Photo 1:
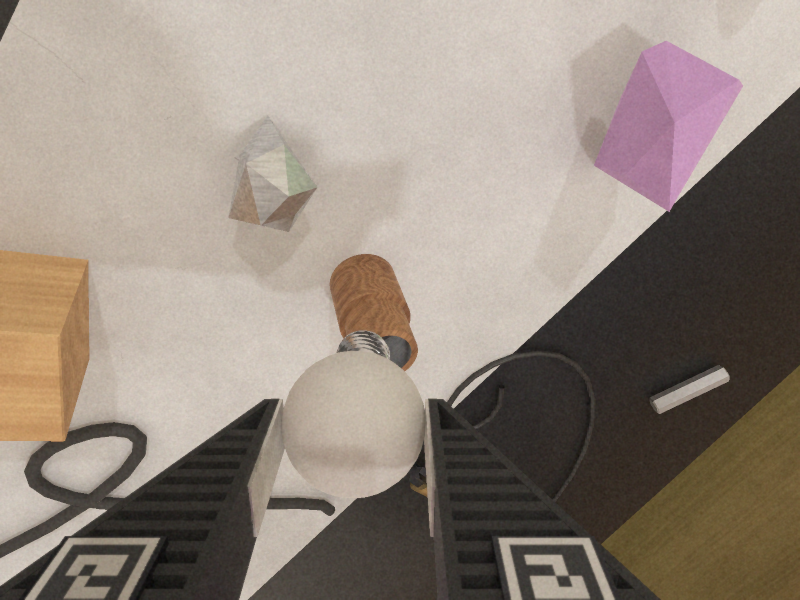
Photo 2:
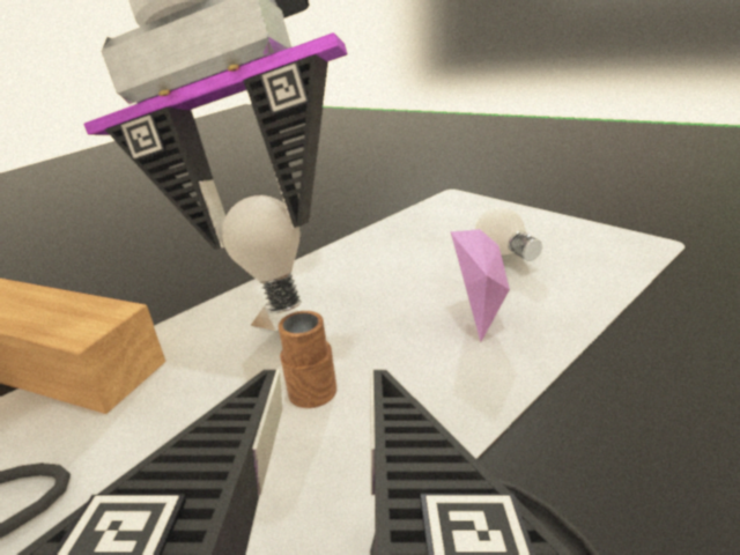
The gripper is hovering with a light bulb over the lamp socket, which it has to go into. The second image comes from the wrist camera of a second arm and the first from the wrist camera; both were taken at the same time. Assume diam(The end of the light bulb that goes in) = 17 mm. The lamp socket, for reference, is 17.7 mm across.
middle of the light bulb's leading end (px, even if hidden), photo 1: (363, 352)
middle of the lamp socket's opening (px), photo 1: (386, 355)
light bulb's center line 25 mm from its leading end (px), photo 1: (358, 394)
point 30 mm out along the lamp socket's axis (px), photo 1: (407, 423)
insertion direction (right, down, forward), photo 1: [-0.23, -0.59, 0.77]
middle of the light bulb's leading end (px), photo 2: (286, 308)
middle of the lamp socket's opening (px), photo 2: (300, 322)
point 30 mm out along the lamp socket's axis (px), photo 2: (291, 268)
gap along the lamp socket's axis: 4.3 mm
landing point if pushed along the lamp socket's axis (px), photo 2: (287, 315)
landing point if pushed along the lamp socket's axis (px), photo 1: (361, 344)
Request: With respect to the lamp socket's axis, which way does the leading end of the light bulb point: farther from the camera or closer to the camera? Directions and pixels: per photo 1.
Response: farther
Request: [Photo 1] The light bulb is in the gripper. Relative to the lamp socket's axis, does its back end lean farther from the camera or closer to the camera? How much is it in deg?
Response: 18° closer
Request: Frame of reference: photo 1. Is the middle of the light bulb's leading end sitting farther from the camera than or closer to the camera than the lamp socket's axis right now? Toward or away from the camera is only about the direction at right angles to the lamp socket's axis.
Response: closer
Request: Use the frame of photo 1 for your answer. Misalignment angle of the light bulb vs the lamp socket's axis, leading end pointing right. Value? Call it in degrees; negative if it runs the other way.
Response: +10
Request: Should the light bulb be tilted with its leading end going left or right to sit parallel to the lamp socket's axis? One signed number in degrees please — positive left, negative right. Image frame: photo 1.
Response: +10
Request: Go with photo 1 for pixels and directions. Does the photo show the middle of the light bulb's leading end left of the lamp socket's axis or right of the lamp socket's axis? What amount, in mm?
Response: 6.8 mm left
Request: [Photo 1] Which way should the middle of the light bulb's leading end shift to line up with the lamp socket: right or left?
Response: right
